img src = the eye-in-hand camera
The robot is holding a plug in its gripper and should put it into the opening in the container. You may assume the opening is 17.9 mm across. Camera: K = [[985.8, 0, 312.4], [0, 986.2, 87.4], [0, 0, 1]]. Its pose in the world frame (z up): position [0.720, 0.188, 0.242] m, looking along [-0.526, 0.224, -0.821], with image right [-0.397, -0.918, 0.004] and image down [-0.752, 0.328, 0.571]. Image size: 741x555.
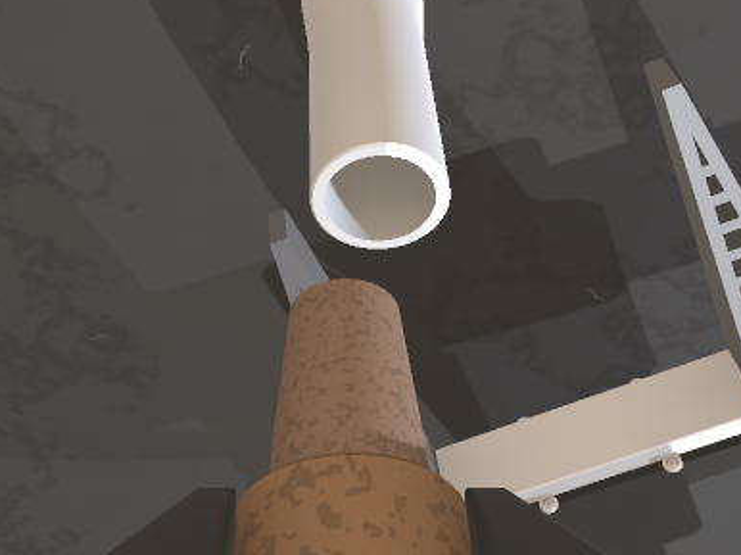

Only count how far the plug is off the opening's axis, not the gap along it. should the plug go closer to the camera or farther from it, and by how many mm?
farther from the camera, 11.3 mm
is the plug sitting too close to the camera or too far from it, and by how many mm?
too close to the camera, 11.3 mm
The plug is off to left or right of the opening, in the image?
Left
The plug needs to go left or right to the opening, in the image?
Right
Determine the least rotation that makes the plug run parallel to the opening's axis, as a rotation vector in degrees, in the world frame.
[1, 2, 0]
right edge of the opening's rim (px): [436, 196]
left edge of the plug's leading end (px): [289, 318]
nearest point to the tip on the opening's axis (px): [395, 373]
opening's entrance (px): [380, 199]
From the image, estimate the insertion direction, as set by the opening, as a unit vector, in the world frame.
[0.00, 0.00, -1.00]
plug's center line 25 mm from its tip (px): [350, 507]
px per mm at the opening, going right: 6.3
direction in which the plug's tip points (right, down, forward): [0.00, -0.61, 0.79]
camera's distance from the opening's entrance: 15.7 cm
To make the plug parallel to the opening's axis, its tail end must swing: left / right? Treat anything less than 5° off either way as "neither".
neither
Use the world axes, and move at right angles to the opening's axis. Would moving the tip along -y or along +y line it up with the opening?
-y
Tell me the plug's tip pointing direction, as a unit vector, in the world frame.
[0.04, -0.02, -1.00]
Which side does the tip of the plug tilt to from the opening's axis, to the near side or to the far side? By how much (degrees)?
near side, 3°
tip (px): [344, 315]
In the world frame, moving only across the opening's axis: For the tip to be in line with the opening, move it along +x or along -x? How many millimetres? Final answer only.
-x, 12.7 mm
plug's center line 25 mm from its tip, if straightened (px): [351, 500]
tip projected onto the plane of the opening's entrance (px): [337, 145]
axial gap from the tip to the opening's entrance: 33.9 mm
